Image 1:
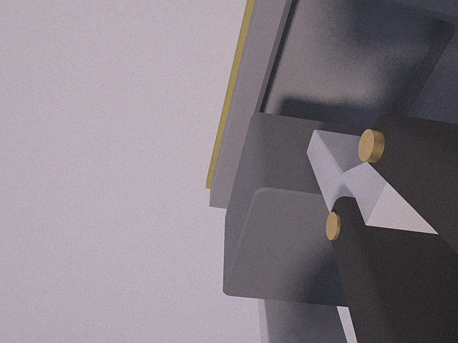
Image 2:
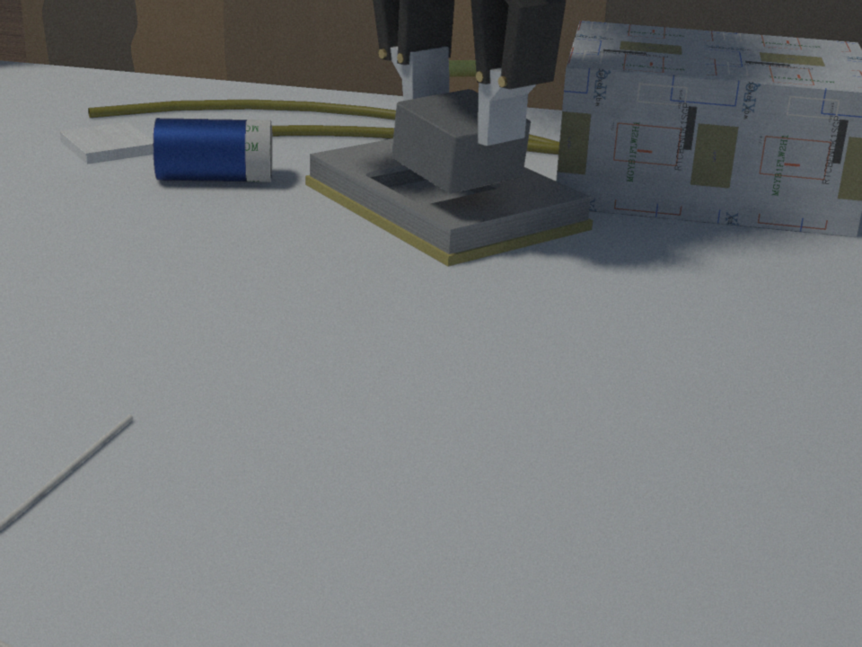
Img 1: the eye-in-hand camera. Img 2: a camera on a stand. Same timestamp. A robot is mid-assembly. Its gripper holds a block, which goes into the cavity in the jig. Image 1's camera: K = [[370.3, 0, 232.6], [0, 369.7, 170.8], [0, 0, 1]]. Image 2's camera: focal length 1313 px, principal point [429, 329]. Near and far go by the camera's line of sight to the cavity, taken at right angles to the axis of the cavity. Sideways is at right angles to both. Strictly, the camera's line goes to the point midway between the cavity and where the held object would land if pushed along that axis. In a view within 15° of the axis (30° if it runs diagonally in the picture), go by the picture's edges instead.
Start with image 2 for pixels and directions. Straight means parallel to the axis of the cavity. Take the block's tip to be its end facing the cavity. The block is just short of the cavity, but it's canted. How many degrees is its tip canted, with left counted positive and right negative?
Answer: +4°
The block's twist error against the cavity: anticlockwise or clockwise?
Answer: The twist error is anticlockwise.
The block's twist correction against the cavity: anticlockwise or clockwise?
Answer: The twist correction is clockwise.
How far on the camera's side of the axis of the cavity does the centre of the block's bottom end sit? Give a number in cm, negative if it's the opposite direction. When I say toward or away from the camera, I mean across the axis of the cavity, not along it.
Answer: 2.5
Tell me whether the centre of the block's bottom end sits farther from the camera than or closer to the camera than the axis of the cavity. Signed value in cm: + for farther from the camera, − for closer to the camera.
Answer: -2.5
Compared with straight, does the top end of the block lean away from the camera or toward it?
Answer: toward
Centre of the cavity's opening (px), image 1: [347, 88]
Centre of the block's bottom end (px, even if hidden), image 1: [309, 182]
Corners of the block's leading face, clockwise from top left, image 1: [253, 111], [414, 136], [350, 234], [225, 219]
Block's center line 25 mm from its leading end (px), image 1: [322, 249]
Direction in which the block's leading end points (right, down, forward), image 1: [0.01, -0.69, 0.72]
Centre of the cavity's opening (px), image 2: [433, 180]
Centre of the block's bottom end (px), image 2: [457, 166]
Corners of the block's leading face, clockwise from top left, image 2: [391, 157], [463, 142], [523, 176], [449, 194]
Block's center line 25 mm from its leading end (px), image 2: [462, 118]
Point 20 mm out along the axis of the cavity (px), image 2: [434, 142]
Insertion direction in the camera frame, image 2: [-0.04, 0.90, 0.44]
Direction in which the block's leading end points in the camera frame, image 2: [-0.10, 0.86, 0.51]
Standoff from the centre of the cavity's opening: 1.6 cm
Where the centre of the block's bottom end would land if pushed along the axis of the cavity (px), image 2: [455, 198]
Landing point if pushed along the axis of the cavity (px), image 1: [301, 153]
